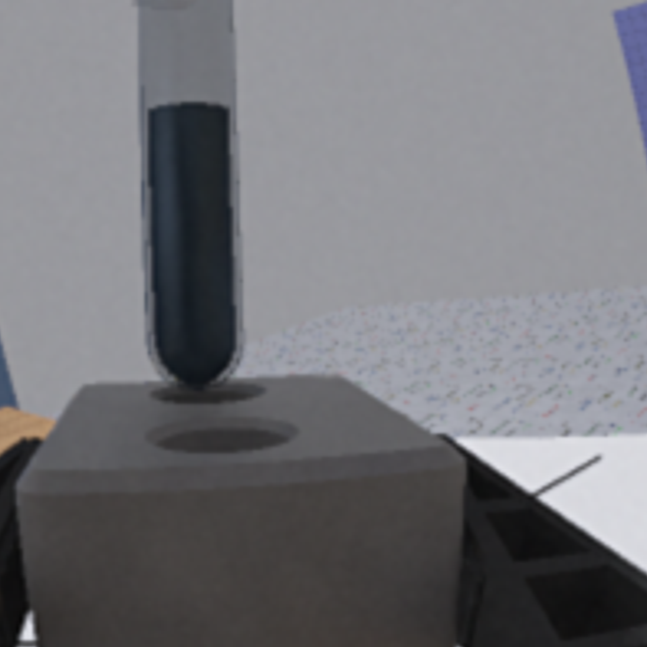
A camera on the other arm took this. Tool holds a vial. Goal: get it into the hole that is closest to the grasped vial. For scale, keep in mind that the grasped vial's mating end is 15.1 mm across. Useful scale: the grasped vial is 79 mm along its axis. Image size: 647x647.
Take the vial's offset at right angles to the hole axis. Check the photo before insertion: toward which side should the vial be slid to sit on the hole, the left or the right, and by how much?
The right, 1.6 mm
